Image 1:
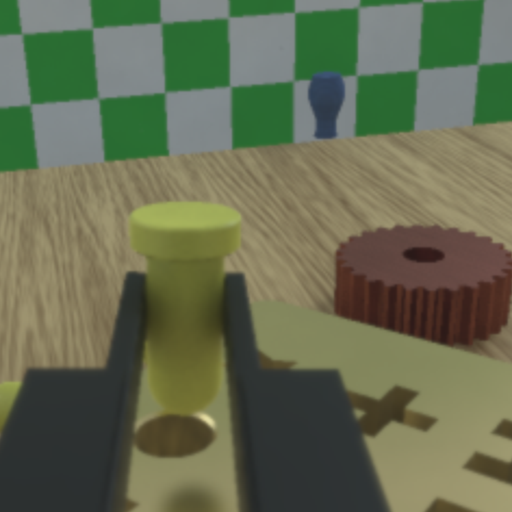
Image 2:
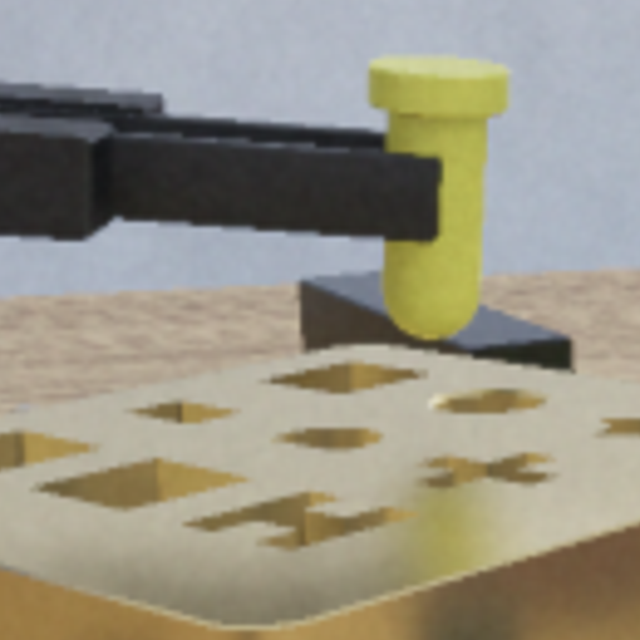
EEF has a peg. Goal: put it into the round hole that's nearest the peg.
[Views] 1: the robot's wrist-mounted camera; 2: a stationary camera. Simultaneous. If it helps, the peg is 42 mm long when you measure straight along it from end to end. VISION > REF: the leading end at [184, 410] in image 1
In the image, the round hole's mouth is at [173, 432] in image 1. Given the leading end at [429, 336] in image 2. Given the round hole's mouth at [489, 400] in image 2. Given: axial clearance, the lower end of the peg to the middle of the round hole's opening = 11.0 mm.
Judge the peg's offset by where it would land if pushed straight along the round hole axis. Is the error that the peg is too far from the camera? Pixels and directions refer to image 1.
No

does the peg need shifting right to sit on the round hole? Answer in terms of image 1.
no

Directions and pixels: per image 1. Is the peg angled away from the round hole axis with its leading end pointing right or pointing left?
Left

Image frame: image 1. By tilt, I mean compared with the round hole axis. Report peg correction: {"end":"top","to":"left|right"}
{"end":"top","to":"left"}

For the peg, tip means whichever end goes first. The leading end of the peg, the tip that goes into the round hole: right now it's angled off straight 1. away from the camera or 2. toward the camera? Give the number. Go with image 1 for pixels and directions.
2
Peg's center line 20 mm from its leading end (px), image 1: [184, 321]
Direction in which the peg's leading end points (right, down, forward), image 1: [0.00, 0.93, 0.36]
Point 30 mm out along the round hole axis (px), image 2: [480, 212]
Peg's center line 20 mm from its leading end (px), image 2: [434, 211]
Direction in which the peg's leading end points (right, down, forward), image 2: [-0.06, 0.94, 0.34]
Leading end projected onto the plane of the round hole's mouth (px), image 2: [433, 405]
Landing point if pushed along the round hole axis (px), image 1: [187, 454]
